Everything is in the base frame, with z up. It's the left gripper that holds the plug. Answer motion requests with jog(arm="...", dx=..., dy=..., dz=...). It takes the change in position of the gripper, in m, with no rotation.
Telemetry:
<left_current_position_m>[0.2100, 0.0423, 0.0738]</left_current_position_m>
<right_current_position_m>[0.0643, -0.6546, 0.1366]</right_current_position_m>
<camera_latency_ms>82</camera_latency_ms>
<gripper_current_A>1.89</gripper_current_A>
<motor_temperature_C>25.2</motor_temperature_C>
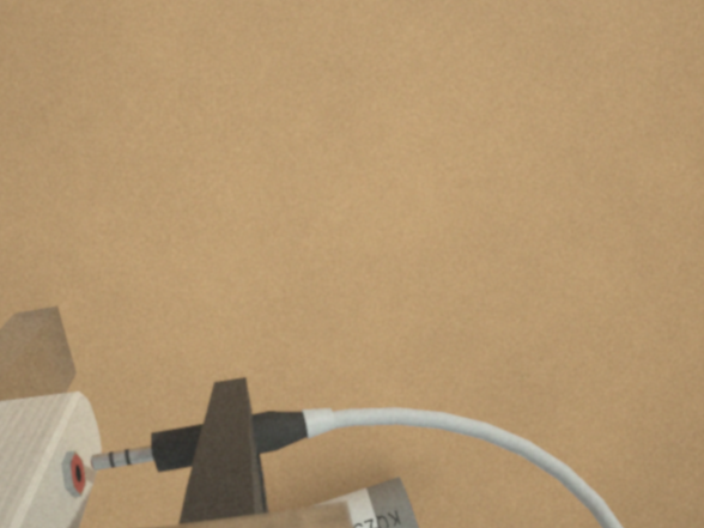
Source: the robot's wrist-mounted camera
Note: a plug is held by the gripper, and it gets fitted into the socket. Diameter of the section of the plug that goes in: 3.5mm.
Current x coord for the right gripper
0.0643 m
